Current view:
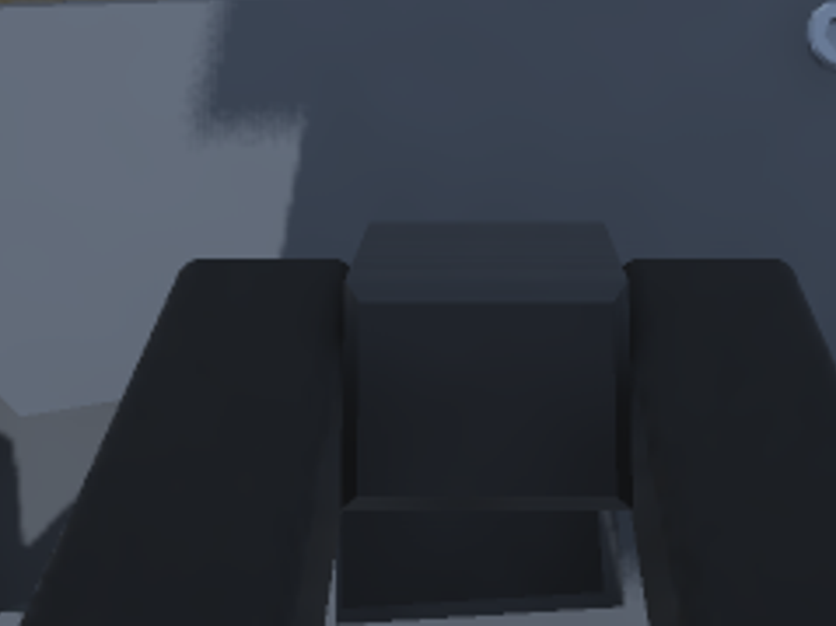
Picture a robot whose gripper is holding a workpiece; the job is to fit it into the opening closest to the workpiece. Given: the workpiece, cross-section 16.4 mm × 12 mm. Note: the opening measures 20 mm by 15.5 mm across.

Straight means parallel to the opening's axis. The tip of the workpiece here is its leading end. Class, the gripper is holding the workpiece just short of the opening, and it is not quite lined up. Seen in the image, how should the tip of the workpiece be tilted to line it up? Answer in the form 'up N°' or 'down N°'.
down 17°
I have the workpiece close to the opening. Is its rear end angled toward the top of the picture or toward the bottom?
Bottom
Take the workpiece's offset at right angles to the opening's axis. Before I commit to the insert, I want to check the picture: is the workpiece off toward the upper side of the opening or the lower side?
It's off toward the upper side in the picture.
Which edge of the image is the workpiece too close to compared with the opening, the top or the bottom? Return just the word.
top
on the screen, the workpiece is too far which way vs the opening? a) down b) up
b
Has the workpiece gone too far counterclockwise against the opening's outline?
No
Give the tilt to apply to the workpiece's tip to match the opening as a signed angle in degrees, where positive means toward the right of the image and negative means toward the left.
-3°
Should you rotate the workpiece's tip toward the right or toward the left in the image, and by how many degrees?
Toward the left, 3°
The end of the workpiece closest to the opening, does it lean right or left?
It leans right.
